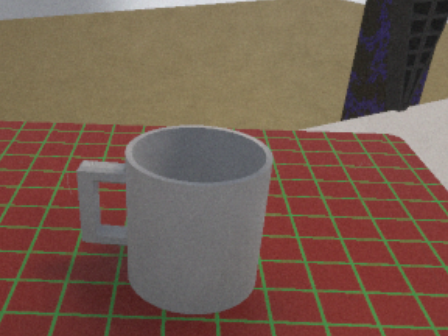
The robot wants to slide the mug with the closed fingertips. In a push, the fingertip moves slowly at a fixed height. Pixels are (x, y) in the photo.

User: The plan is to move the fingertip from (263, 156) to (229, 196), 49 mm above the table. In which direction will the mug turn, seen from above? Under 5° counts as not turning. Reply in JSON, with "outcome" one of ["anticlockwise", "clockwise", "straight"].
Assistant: {"outcome": "clockwise"}
